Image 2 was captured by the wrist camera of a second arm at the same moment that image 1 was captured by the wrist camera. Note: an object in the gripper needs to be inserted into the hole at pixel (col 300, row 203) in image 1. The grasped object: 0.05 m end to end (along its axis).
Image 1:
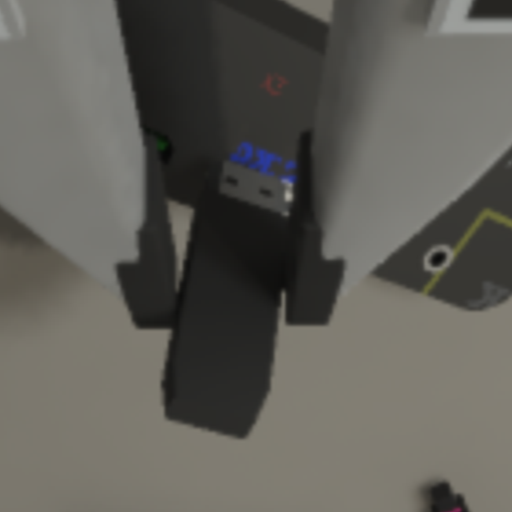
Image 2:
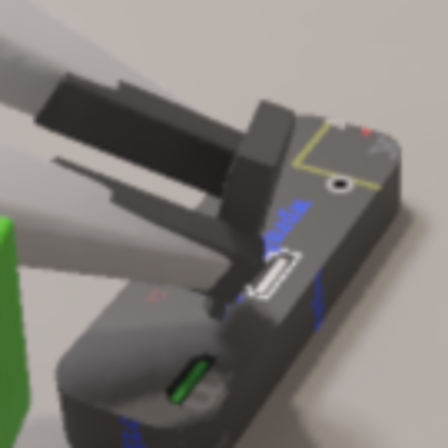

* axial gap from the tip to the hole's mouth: 5 mm
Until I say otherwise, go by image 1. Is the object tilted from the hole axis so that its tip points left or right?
right
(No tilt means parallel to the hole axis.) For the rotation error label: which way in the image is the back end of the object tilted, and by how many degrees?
Left, 19.7°
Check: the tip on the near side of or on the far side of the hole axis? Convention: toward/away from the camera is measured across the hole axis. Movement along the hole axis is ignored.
near side
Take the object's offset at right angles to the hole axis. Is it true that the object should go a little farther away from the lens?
Yes
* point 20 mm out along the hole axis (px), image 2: [268, 194]
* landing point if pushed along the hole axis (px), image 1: [242, 161]
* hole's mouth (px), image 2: [271, 272]
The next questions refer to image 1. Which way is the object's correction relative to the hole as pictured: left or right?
Right
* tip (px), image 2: [221, 290]
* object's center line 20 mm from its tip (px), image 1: [233, 267]
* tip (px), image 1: [247, 177]
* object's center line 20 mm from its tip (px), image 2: [238, 232]
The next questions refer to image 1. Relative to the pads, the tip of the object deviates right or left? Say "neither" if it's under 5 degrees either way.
right
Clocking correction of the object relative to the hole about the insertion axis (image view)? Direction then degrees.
CW 11.2 deg
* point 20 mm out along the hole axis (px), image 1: [324, 270]
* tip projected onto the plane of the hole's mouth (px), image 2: [223, 310]
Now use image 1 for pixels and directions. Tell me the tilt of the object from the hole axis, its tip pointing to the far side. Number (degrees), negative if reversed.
-6.1
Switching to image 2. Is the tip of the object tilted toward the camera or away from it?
away
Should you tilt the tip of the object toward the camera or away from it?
toward
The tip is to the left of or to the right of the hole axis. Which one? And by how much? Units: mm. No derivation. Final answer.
10 mm left
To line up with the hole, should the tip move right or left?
right
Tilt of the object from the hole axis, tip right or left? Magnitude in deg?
11.2 degrees left
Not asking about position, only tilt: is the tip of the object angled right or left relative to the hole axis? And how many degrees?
11.2 degrees left
